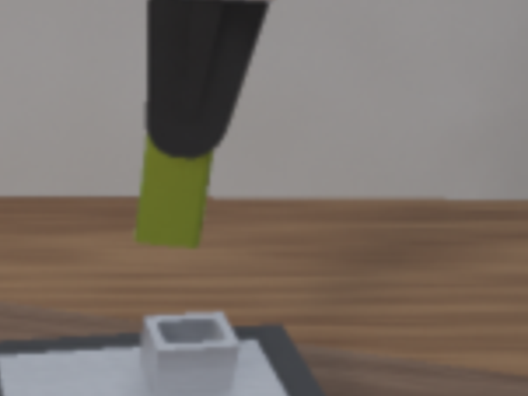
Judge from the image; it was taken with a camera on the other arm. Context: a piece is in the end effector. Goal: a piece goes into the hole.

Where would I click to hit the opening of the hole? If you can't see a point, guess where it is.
(191, 330)

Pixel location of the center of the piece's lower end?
(167, 235)

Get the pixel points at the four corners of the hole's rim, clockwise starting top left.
(155, 321), (215, 317), (227, 340), (165, 344)

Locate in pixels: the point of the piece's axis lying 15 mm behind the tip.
(175, 177)

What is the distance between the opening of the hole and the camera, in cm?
27.6 cm

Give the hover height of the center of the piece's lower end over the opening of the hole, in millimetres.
28.2 mm

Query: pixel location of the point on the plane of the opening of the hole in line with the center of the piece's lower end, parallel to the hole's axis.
(155, 334)

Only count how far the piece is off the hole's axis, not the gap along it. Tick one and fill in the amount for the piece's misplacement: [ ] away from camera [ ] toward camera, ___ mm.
Toward camera, 3.5 mm

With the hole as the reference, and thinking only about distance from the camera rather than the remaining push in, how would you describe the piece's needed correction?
Further from the camera

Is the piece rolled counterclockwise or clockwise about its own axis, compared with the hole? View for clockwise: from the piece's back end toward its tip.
Clockwise

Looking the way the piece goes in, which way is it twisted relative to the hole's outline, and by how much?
Clockwise, 17°
